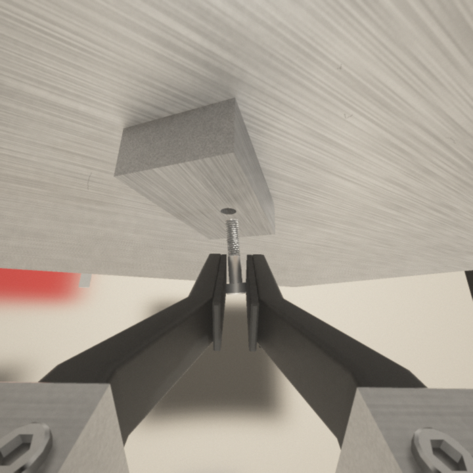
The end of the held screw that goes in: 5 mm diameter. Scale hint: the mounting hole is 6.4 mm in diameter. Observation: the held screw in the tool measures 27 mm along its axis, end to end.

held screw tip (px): [231, 220]
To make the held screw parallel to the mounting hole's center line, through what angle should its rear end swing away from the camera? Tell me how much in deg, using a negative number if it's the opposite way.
-6
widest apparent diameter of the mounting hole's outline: 16 px
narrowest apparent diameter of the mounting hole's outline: 6 px
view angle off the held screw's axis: 75 deg
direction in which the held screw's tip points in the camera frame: [-0.07, -0.98, 0.18]
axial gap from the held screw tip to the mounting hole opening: 5 mm
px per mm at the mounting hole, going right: 2.5
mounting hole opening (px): [228, 211]
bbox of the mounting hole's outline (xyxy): [220, 208, 236, 214]
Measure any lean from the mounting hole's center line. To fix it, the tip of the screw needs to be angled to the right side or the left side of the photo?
It needs to be angled to the right side.
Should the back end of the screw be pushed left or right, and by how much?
Left, 5°
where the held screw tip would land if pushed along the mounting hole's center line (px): [231, 207]
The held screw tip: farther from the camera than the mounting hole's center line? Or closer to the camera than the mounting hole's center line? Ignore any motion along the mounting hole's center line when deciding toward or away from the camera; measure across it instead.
closer
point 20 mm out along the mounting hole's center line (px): [227, 260]
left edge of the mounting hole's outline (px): [220, 211]
